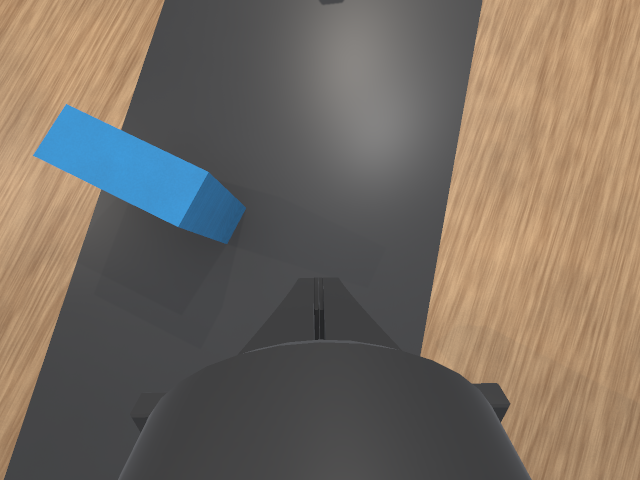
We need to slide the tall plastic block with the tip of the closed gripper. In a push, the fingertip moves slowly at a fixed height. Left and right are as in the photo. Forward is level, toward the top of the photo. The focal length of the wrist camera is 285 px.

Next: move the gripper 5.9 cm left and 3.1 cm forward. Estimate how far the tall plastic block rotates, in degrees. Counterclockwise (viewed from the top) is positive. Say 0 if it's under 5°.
0
